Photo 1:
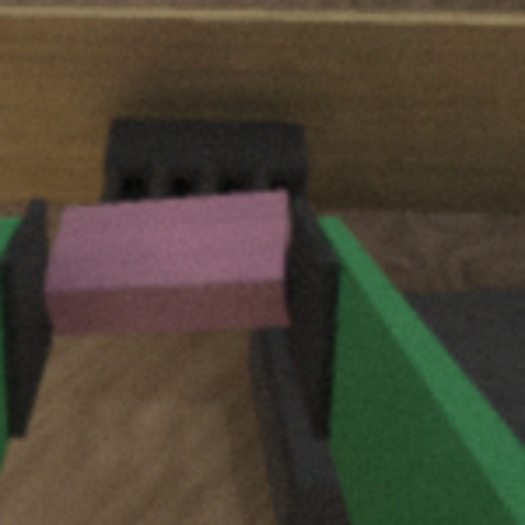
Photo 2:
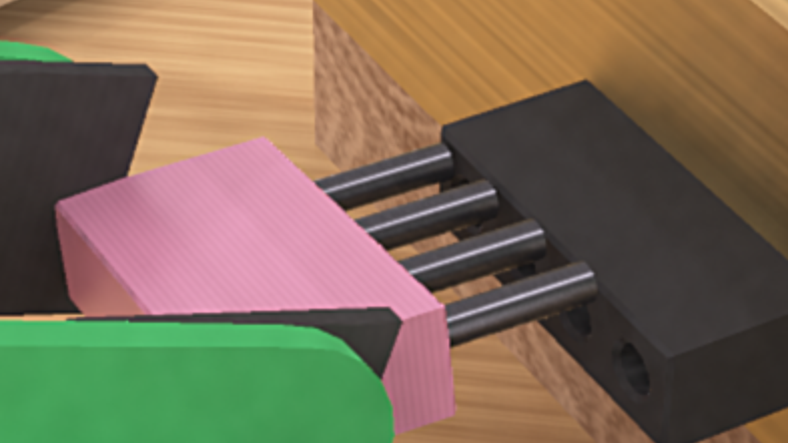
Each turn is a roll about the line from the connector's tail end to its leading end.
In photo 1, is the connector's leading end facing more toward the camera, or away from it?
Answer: Away

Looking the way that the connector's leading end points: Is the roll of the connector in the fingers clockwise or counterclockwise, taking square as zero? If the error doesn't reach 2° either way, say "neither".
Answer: Counterclockwise
